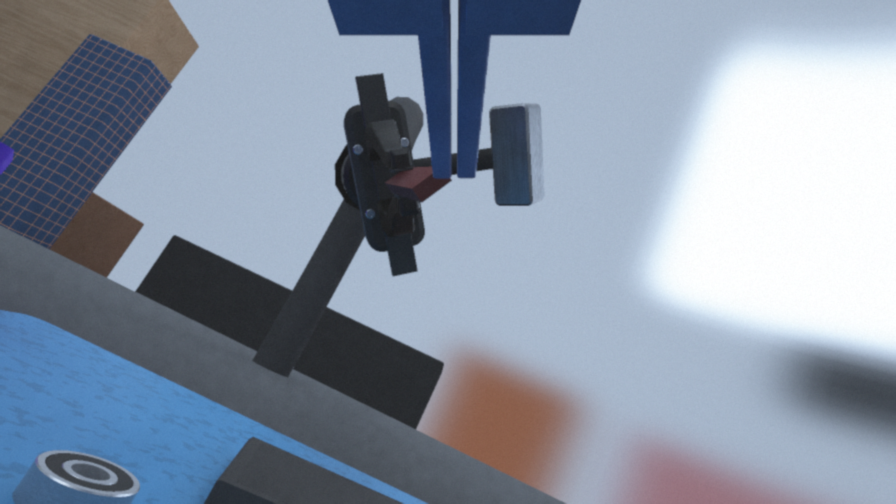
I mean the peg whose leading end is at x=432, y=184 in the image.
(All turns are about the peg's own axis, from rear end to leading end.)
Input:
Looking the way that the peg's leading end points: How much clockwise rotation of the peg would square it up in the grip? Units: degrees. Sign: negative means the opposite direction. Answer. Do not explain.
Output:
-26
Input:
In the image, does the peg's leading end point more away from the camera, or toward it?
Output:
Toward
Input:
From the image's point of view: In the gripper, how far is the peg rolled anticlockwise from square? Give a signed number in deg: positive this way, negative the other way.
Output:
+26
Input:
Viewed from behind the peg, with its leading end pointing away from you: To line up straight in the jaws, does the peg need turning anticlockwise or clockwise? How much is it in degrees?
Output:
26° anticlockwise
